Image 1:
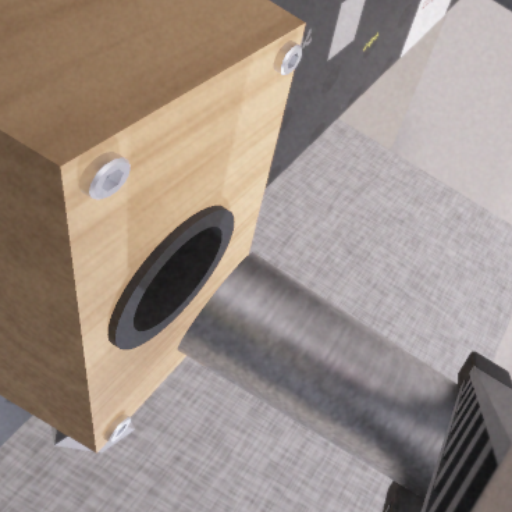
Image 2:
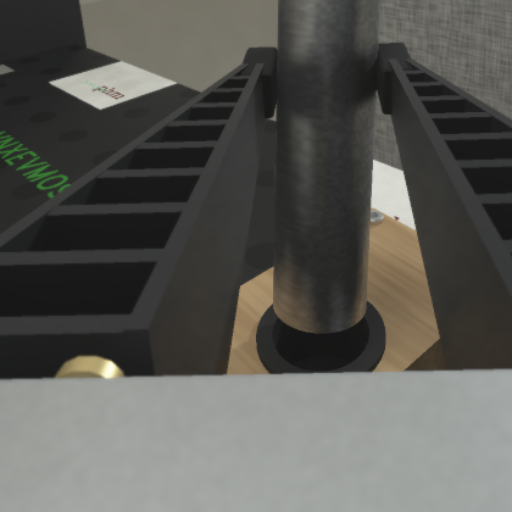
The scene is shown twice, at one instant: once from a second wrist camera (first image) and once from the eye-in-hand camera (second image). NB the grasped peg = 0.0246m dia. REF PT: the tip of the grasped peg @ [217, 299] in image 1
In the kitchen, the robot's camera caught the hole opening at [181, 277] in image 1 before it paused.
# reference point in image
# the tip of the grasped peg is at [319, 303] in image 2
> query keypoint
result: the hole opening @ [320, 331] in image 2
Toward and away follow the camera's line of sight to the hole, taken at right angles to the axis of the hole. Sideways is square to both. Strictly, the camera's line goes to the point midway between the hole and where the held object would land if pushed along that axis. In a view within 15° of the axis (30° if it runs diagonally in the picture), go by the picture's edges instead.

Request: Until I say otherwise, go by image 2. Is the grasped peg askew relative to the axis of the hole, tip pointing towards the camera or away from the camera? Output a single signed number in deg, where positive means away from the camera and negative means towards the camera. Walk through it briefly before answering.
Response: Tip at [319, 303]
50 mm back along its center line: [325, 119]
If it were straight, that would be at [312, 130]
The difference has a component of 12.0 px away from the camera
At about 1.78 px/mm, that's 12.0 / 1.78 = 6.7 mm
Its back end leans asin(6.7 / 50) = 8° that way, so its tip points towards the camera
Answer: -8
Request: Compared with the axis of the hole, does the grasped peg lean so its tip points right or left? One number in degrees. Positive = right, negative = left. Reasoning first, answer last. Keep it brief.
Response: Tip at [319, 303]
50 mm back along its center line: [325, 119]
If it were straight, that would be at [312, 130]
The difference has a component of 13.7 px right
At about 4.11 px/mm, that's 13.7 / 4.11 = 3.3 mm
Its back end leans asin(3.3 / 50) = 4° that way, so its tip points left
Answer: -4
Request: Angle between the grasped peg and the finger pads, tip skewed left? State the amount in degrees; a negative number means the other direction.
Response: 4
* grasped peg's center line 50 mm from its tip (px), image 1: [407, 418]
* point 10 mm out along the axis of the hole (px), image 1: [220, 302]
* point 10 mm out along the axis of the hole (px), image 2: [319, 300]
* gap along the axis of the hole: 9.0 mm
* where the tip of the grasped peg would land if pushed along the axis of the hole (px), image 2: [320, 330]
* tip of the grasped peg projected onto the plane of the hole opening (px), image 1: [181, 277]
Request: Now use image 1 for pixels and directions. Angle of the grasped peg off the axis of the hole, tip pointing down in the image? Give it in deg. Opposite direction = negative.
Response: -1
